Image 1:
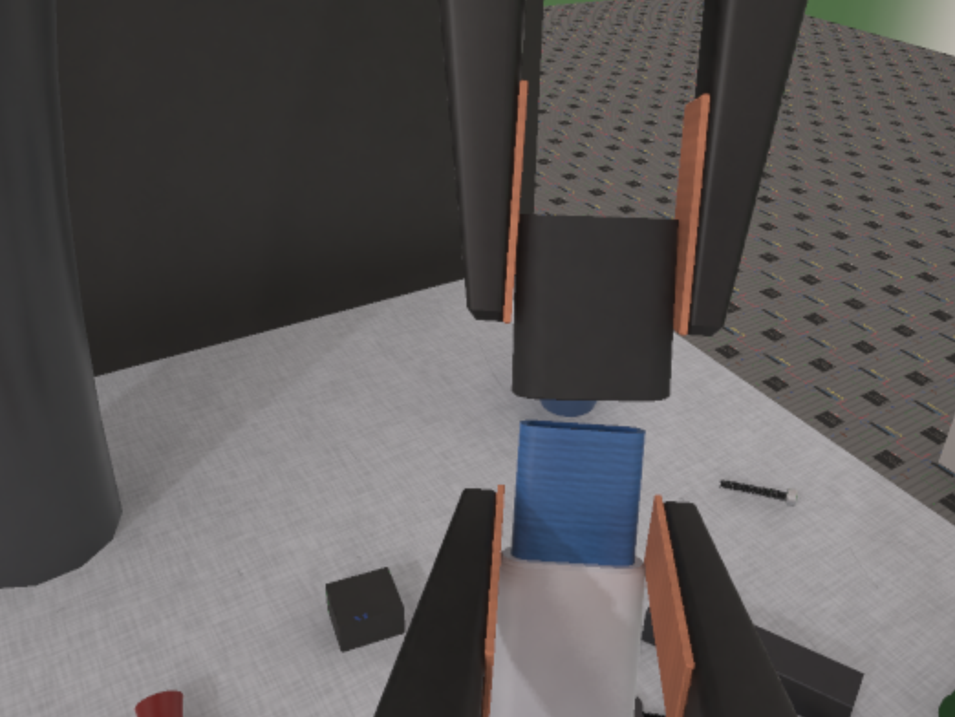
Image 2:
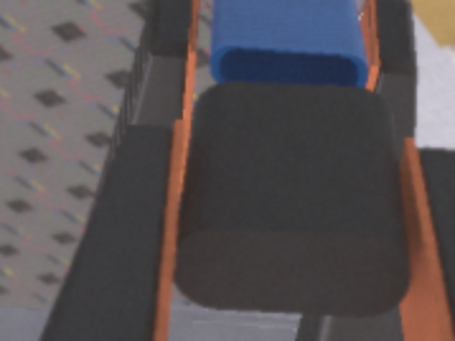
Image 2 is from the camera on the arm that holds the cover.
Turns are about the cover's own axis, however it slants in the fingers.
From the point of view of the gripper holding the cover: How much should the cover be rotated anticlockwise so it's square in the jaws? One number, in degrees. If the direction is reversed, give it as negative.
-4

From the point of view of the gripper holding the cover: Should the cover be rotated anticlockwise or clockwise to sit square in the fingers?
clockwise

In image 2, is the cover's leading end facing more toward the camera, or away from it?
away
